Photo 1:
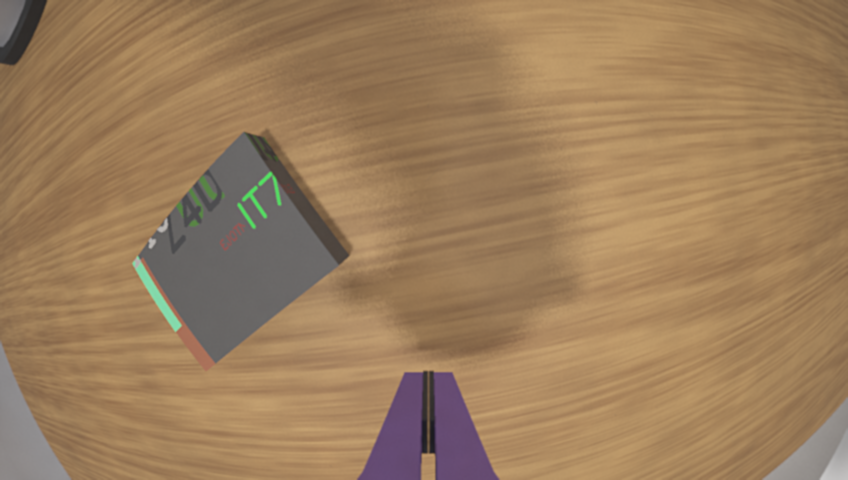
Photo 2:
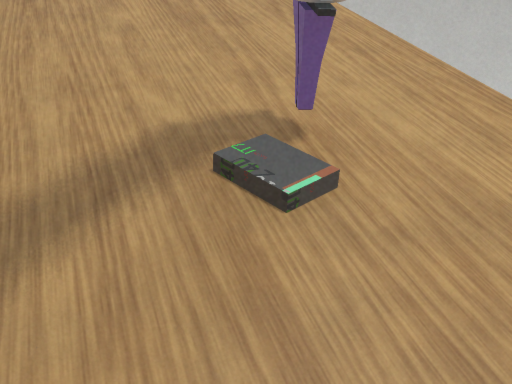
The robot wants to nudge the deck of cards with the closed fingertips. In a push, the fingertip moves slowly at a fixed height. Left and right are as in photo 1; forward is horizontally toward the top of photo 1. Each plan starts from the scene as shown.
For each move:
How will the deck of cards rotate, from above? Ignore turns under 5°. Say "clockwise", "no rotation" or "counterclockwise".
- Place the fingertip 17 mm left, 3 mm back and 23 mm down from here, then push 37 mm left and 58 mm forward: counterclockwise
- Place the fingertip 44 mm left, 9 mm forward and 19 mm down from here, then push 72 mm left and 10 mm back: clockwise
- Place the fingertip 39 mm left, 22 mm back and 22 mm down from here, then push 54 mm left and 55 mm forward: clockwise
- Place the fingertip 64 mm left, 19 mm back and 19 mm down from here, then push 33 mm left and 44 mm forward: clockwise
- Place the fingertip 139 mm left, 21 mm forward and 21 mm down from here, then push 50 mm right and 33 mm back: counterclockwise
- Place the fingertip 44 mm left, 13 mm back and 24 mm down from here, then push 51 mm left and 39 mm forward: clockwise
